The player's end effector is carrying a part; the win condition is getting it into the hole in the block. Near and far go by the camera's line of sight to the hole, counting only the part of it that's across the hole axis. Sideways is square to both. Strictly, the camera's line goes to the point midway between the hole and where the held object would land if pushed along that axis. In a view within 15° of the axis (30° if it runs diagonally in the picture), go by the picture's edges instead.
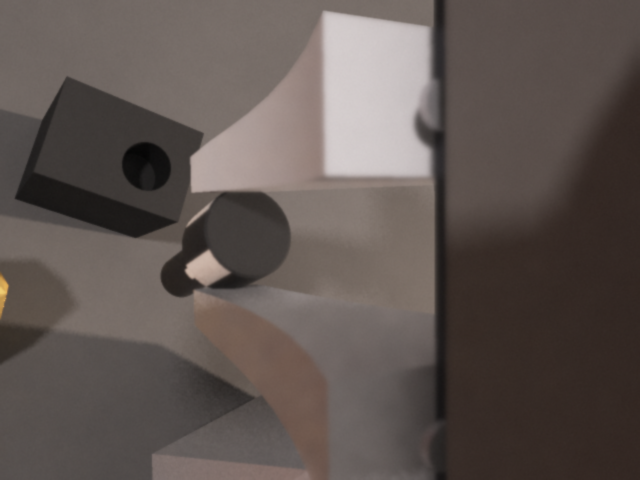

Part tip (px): (180, 276)
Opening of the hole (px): (146, 166)
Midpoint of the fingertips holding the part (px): (224, 239)
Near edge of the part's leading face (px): (162, 285)
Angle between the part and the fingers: 17 deg
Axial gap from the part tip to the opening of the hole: 1.18 cm
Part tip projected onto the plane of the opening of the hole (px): (166, 279)
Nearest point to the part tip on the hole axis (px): (159, 157)
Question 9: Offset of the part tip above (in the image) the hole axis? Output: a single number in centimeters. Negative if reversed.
-3.02
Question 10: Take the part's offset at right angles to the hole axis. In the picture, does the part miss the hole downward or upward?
It misses downward in the picture.
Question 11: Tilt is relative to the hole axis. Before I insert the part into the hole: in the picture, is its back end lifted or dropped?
Lifted
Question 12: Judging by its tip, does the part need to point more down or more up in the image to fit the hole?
up
